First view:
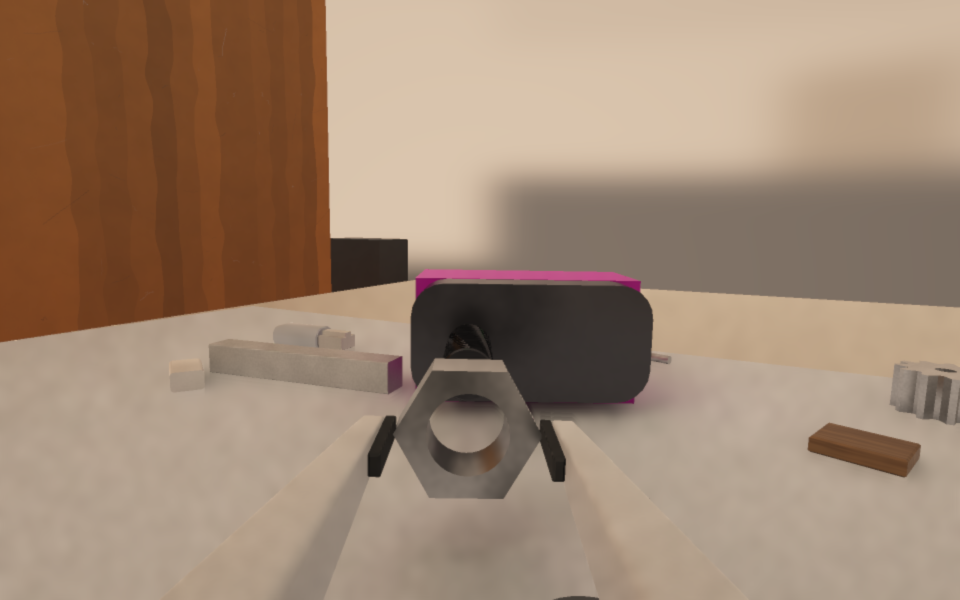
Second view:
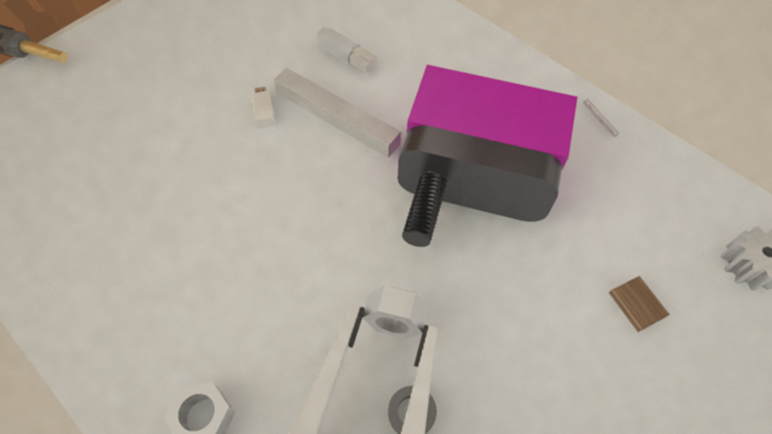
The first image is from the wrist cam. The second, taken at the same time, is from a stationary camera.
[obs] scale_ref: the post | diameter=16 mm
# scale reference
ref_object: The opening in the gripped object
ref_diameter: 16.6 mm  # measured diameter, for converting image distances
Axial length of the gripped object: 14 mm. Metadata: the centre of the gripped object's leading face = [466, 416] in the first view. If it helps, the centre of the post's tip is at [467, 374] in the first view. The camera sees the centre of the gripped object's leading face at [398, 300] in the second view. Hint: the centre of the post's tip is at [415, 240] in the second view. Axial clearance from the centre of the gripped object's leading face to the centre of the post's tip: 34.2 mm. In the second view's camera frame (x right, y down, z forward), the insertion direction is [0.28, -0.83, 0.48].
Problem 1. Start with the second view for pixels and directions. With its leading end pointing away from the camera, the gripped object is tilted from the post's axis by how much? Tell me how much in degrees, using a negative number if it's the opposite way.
4
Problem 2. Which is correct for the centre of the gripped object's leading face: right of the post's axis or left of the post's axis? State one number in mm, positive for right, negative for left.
0.3
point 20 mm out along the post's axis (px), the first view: [466, 396]
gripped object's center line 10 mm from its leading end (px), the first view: [467, 429]
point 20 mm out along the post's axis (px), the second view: [405, 274]
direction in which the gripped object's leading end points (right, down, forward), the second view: [0.25, -0.81, 0.53]
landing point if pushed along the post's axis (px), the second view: [416, 240]
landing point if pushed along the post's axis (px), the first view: [468, 375]
